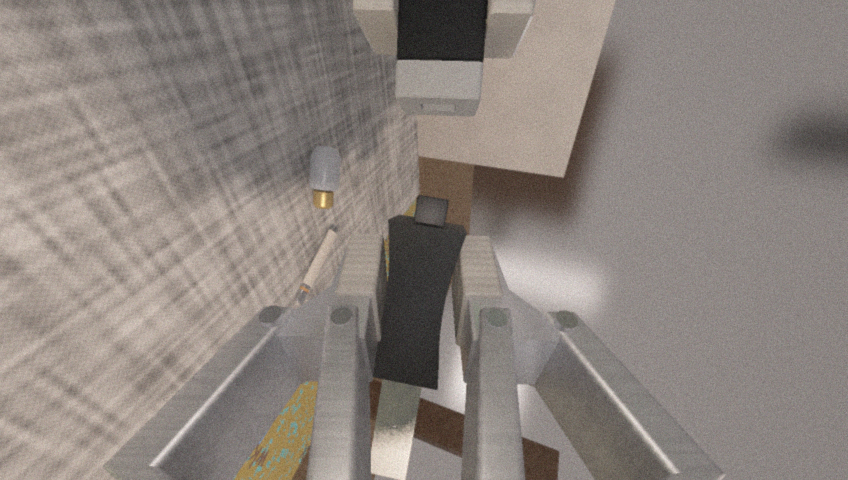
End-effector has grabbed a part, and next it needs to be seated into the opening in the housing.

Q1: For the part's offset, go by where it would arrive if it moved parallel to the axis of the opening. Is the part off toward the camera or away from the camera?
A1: away from the camera

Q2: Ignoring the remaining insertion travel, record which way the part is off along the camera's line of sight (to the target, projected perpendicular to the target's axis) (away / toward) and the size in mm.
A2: Away, 1.7 mm

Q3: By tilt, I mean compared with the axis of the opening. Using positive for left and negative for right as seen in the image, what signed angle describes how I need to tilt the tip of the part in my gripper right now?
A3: 6°

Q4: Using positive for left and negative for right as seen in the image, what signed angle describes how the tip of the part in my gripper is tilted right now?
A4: -6°
